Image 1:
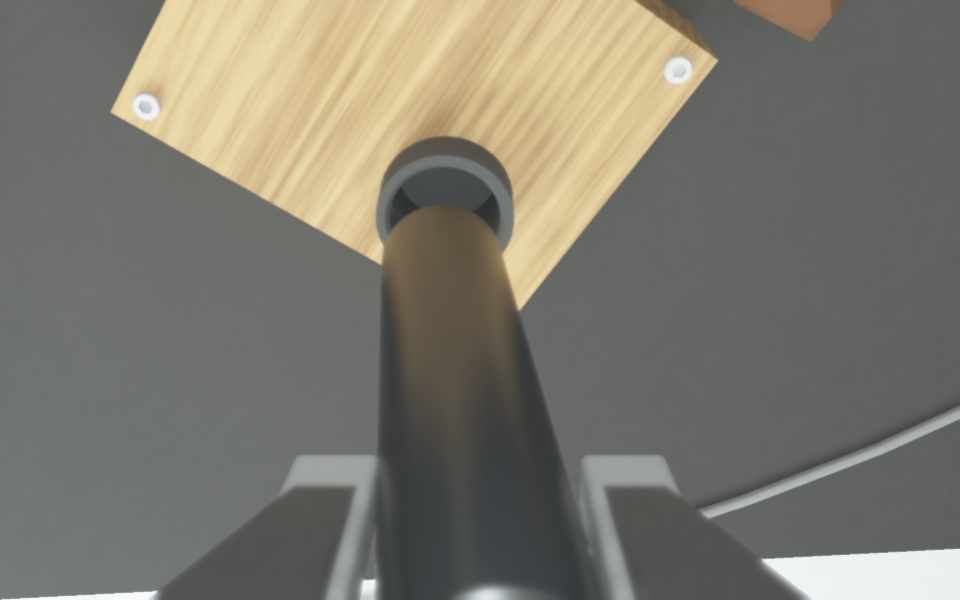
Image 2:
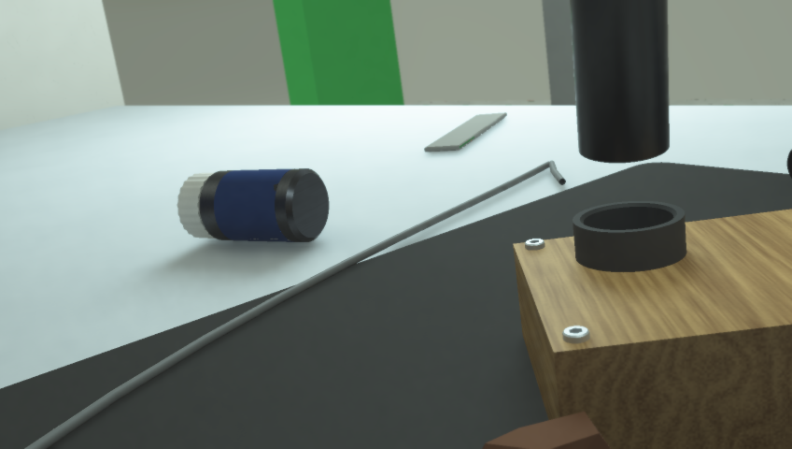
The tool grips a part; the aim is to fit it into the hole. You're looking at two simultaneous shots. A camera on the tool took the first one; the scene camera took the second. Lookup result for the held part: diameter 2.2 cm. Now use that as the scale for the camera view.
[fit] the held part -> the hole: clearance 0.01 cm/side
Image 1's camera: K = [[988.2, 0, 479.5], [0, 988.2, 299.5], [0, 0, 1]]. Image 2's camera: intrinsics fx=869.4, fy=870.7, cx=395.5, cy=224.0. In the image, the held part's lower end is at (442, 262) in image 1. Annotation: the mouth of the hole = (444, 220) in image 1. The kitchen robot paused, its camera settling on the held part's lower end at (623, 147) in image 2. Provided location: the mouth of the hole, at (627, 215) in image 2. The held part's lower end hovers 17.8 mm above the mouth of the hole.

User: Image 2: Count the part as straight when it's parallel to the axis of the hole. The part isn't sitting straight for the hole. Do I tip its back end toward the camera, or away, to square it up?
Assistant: Away

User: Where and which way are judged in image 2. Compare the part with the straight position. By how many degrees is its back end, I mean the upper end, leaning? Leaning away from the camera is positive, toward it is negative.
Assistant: -8°

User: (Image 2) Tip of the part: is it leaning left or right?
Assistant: Left.
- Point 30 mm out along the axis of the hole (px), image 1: (440, 295)
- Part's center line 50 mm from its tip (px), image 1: (459, 394)
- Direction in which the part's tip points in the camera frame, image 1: [-0.08, -0.40, 0.91]
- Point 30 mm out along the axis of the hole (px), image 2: (619, 98)
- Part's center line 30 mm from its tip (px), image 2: (619, 26)
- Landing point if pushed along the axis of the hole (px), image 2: (628, 215)
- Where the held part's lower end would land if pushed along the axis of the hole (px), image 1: (444, 219)
